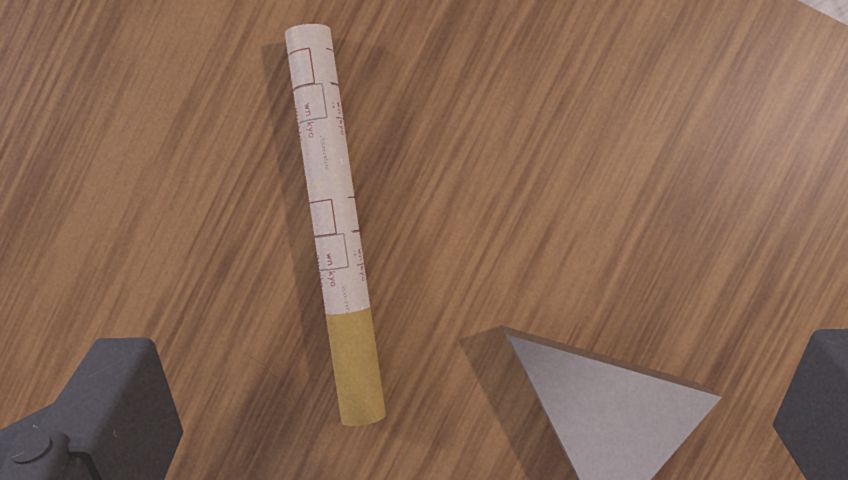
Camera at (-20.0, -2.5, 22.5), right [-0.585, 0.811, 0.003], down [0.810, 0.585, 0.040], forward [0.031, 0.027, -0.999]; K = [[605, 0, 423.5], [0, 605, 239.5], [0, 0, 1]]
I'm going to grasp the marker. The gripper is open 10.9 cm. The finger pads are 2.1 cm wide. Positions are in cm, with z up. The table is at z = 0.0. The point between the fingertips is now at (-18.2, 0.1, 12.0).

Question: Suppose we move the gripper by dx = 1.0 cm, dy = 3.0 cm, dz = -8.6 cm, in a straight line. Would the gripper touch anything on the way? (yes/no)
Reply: no

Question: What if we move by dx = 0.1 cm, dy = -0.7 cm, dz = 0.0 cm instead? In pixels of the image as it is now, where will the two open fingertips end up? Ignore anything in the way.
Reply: (136, 369) and (756, 361)
